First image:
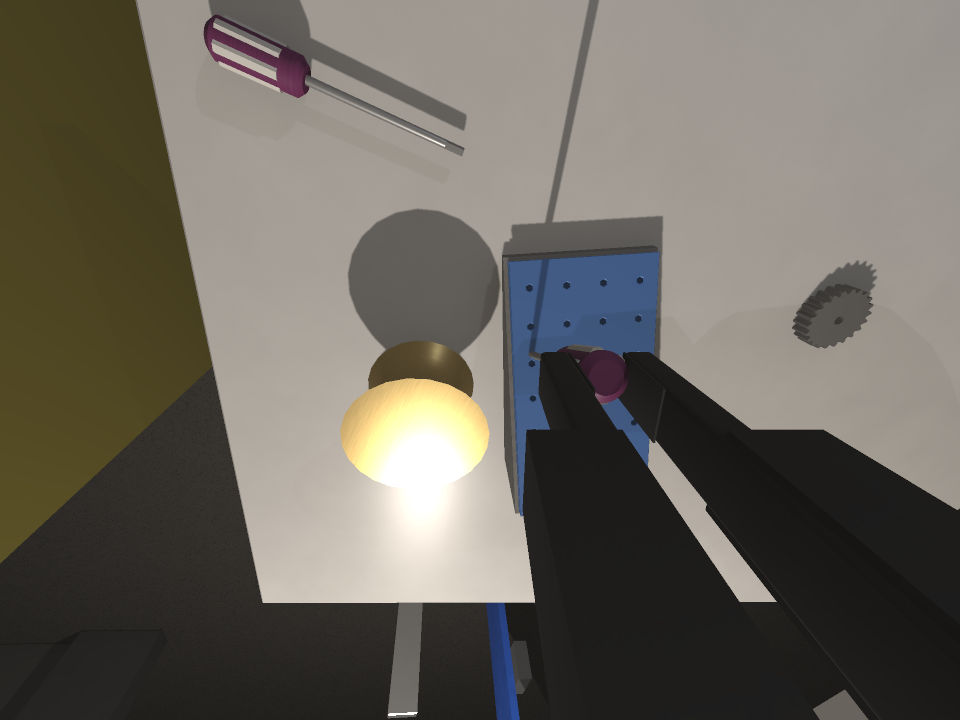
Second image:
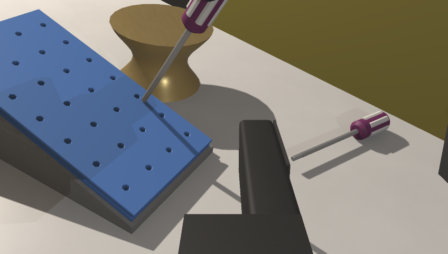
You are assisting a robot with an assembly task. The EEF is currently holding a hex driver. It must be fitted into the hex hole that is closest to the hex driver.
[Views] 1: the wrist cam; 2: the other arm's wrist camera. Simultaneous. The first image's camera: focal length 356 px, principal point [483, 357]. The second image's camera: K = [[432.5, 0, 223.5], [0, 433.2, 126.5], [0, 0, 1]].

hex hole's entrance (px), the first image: [531, 363]
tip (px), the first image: [531, 354]
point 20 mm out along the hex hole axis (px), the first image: [538, 371]
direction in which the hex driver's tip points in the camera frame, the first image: [-0.06, -0.07, 1.00]
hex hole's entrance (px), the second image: [137, 96]
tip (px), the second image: [143, 100]
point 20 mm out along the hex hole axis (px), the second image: [143, 77]
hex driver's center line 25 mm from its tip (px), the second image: [156, 80]
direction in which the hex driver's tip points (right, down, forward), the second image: [-0.51, 0.56, 0.66]
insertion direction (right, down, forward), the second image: [-0.38, 0.66, 0.64]
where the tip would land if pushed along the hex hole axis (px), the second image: [143, 100]
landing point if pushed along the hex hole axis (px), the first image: [531, 354]

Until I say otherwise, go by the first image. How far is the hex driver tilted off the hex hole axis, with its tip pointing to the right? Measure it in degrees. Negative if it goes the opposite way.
0.7

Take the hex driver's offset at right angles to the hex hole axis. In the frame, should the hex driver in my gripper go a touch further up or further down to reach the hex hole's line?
down

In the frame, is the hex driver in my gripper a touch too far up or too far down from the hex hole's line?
up

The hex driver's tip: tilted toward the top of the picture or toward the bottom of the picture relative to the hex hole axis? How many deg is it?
down, 9.6°

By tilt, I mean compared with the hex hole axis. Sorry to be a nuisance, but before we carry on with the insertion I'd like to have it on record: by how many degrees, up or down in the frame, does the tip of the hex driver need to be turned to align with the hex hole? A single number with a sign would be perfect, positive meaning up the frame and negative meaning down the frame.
+9.6°

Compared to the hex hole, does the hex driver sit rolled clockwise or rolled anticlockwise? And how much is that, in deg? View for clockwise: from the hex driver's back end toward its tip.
Unclear from this view: somewhere between 34.0° clockwise and 3.0° anticlockwise. I'd look again from closer, or from another side.
